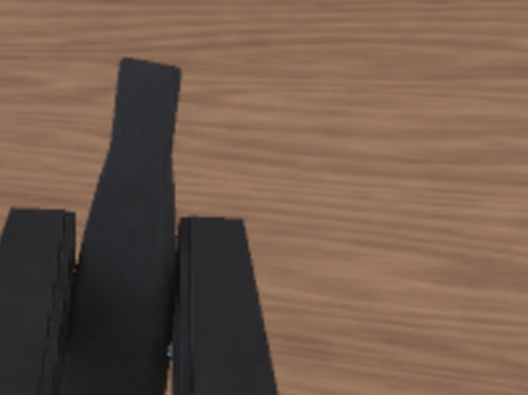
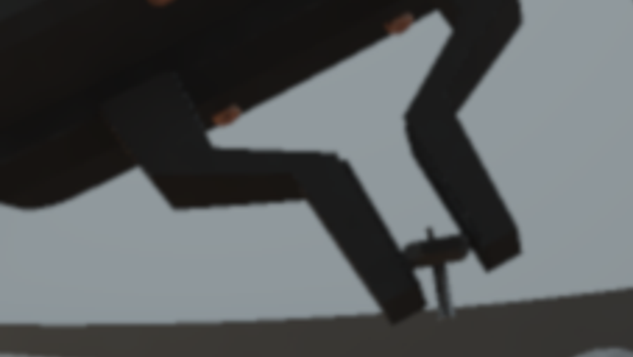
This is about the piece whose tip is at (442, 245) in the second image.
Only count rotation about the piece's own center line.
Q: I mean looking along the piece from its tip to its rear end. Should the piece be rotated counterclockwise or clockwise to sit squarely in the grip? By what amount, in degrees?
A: 19° counterclockwise
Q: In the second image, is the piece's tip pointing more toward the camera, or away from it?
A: Toward
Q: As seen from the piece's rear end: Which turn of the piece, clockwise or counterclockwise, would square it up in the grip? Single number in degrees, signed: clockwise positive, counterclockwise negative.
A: 19
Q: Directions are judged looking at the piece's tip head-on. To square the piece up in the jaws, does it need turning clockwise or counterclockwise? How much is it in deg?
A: 19° counterclockwise
